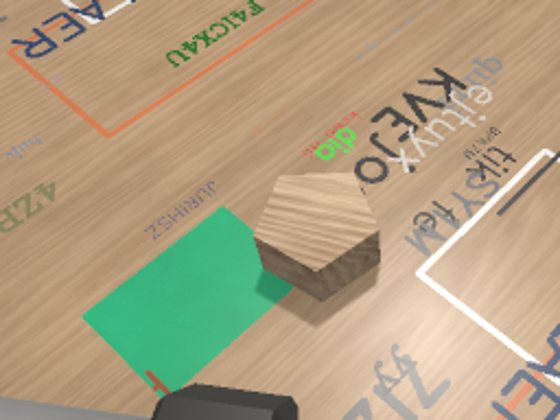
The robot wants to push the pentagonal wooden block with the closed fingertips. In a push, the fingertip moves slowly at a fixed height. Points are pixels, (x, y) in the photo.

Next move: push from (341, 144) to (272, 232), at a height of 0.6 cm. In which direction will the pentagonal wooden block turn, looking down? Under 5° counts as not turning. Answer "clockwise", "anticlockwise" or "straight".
anticlockwise
